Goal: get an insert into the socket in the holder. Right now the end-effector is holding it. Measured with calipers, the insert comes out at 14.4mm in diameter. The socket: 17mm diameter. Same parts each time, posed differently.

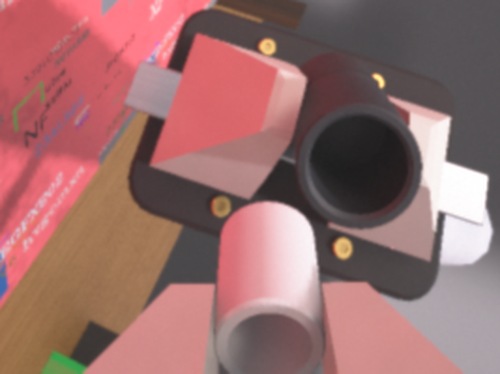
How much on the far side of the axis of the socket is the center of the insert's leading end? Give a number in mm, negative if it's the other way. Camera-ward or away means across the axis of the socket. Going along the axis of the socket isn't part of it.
5.6
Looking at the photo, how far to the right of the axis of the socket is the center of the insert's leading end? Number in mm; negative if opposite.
-16.7

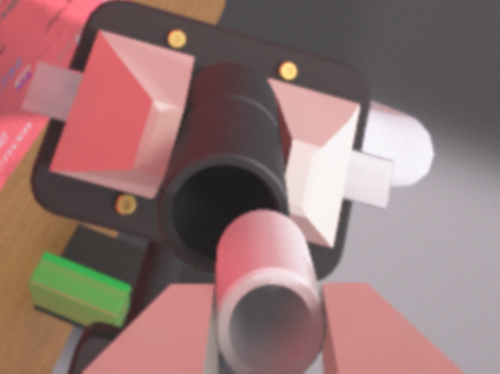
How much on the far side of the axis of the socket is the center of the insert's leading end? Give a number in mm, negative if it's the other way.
4.7
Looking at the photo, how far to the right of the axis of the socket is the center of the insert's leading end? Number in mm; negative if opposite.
6.3

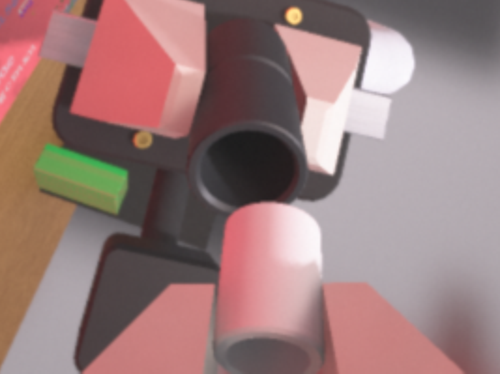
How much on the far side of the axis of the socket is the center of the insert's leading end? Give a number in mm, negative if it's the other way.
-0.5
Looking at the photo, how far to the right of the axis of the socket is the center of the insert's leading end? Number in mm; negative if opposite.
3.4

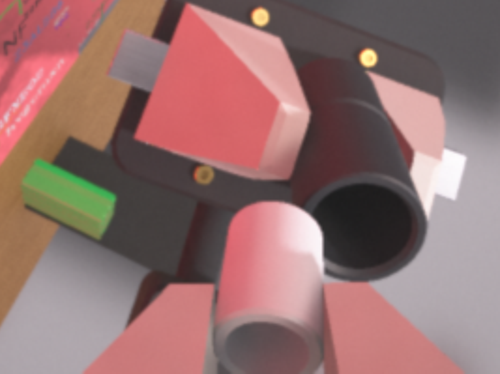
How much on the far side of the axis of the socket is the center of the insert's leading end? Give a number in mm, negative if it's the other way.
-4.3
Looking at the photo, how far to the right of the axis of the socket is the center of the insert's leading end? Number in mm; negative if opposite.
-13.7

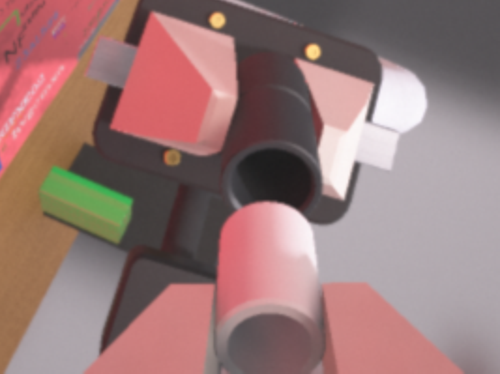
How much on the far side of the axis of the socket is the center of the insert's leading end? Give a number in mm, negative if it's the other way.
-11.8
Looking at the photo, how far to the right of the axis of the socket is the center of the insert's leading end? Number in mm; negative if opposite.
-1.2

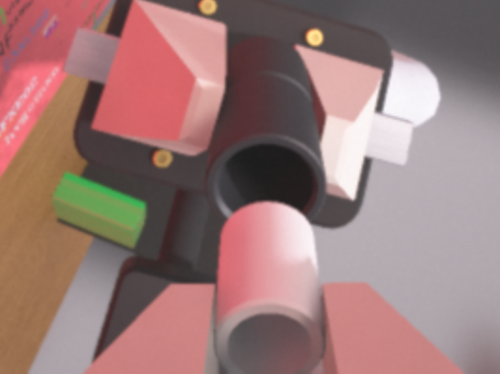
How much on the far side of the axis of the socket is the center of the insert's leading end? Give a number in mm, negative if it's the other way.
0.0
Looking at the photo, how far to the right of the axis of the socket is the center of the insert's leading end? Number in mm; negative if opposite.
0.0

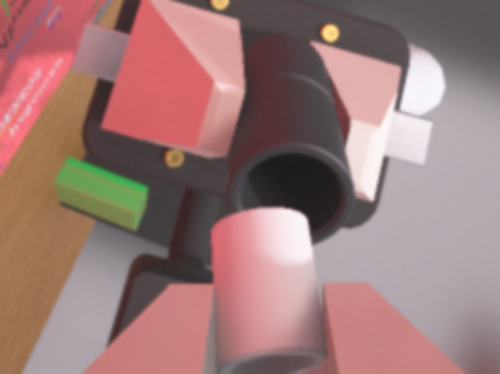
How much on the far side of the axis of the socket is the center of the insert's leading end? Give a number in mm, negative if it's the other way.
-2.9
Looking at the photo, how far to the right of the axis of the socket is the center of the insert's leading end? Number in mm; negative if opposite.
-5.1

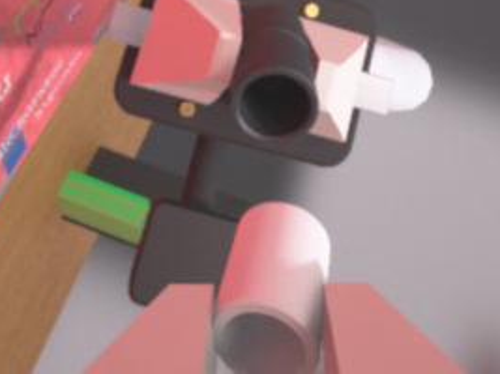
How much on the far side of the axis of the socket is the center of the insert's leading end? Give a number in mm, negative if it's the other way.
-5.7
